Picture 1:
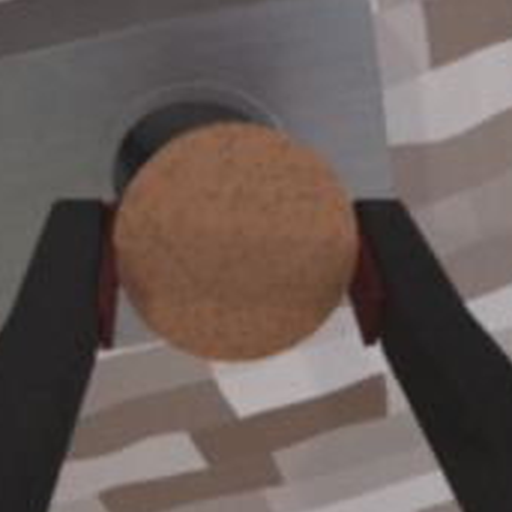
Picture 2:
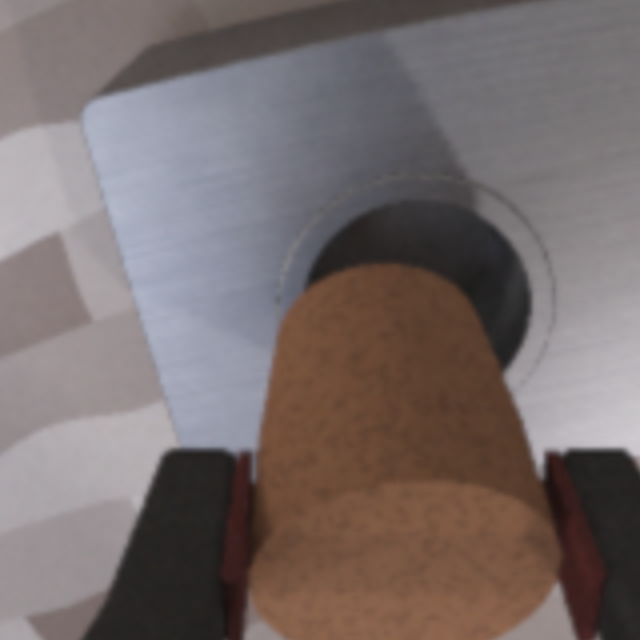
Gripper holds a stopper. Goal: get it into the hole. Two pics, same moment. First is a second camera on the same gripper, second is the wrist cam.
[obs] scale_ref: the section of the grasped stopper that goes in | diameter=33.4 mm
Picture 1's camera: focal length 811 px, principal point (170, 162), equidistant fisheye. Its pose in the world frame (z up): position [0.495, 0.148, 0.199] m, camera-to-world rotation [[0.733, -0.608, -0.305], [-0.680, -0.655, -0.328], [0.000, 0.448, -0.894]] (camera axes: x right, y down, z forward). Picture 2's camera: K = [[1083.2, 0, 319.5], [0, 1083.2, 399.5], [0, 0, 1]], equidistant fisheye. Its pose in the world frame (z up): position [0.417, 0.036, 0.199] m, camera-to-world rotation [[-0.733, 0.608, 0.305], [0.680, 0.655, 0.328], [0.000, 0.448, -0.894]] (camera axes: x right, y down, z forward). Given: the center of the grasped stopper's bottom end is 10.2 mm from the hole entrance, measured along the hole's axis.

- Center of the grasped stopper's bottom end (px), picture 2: (378, 344)
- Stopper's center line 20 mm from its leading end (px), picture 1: (231, 219)
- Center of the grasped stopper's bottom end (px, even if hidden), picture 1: (228, 197)

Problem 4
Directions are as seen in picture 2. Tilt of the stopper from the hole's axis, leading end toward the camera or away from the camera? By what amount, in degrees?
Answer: 18.9° toward
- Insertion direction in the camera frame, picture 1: [0.00, -0.45, 0.89]
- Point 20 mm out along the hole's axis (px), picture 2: (430, 368)
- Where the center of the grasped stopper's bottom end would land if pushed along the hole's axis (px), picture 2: (375, 316)

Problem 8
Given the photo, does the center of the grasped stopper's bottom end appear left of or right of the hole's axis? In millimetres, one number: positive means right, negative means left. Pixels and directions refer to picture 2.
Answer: -6

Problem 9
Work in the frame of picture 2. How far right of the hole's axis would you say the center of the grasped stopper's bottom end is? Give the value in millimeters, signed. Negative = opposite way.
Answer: -6
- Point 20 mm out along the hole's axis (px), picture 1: (197, 229)
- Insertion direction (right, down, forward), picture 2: [0.00, -0.45, 0.89]
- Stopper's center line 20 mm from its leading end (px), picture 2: (391, 454)
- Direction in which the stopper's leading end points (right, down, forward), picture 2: [-0.04, -0.71, 0.70]
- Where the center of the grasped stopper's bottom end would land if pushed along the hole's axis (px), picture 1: (225, 173)
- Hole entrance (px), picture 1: (194, 177)
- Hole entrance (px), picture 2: (417, 310)

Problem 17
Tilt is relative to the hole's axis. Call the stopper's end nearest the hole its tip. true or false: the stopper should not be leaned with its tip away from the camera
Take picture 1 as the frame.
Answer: true

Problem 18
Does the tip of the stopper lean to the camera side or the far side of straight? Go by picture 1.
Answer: It leans to the far side, by 18.9°.
